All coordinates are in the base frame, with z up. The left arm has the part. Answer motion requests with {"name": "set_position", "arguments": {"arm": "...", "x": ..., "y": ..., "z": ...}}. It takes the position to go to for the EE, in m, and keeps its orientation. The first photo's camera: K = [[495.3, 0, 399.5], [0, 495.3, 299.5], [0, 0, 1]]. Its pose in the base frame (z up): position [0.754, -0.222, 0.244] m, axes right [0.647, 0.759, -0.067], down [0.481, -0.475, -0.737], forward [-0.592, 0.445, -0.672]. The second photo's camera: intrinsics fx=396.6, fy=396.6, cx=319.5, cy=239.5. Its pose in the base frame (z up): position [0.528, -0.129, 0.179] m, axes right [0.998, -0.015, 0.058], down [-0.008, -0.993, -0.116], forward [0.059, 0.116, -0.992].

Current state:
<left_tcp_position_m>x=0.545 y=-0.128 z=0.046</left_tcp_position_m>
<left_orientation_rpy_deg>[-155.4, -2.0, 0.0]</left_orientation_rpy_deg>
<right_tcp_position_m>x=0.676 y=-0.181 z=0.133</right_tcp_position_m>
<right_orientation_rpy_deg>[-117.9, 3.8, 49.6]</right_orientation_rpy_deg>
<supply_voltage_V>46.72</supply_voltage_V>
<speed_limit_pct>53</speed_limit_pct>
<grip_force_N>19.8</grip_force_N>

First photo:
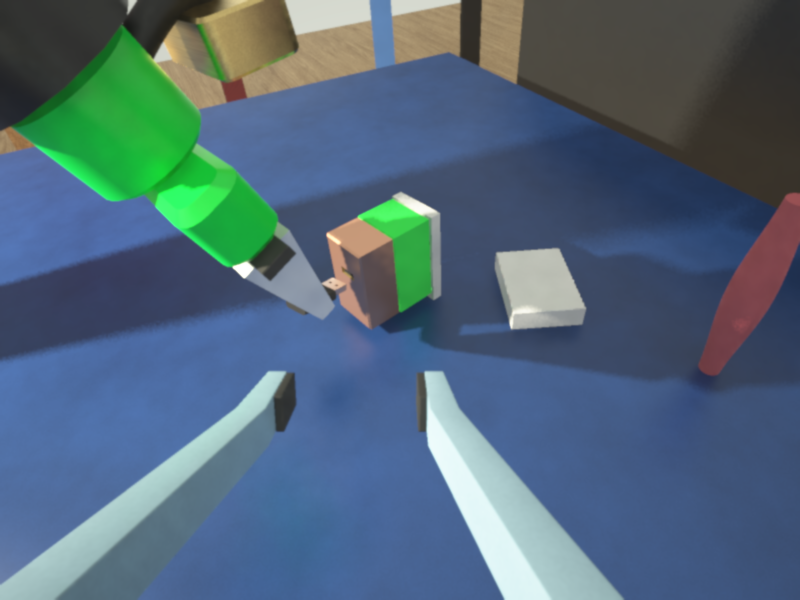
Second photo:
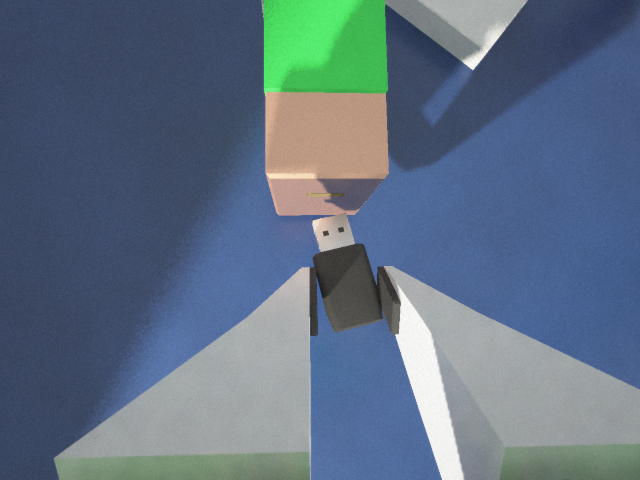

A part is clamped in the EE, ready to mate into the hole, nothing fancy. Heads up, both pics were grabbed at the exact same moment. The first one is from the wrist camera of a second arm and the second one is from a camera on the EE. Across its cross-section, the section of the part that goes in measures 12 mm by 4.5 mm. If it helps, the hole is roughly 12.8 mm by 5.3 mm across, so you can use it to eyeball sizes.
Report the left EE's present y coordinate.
-0.128
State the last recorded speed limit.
53%
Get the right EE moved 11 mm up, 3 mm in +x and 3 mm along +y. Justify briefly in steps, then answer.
Now at x=0.676 y=-0.181 z=0.133
Move by x=0.003 y=0.003 z=0.011
x: 0.676 + 0.003 = 0.679
y: -0.181 + 0.003 = -0.178
z: 0.133 + 0.011 = 0.144
Answer: {"name": "set_position", "arguments": {"arm": "right", "x": 0.679, "y": -0.178, "z": 0.144}}
